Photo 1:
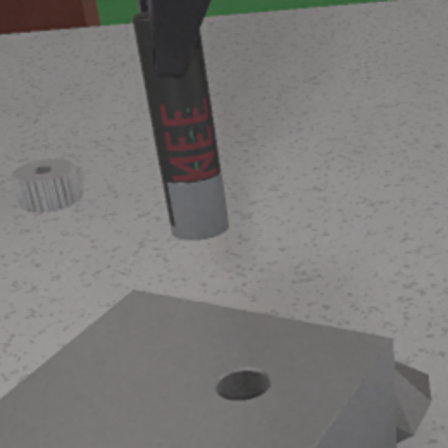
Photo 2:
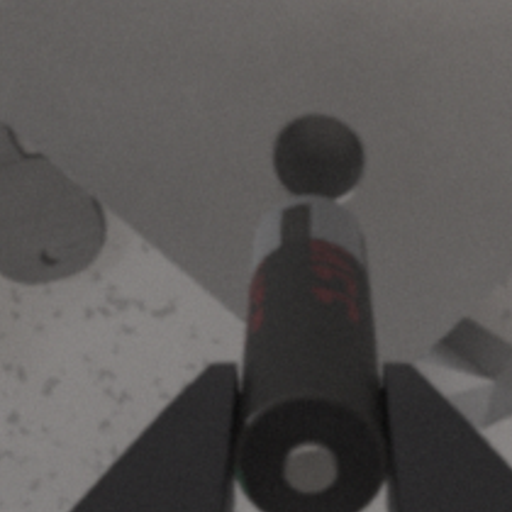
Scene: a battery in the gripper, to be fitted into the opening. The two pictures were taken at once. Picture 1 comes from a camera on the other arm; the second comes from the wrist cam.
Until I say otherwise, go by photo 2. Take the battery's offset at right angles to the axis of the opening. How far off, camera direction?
5.0 mm too close to the camera.

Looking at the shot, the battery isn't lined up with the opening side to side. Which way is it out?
Right

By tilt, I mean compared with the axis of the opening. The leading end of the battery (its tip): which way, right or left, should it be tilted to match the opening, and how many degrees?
Right, 5.4°

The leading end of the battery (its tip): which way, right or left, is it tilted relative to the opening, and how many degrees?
Left, 5.4°
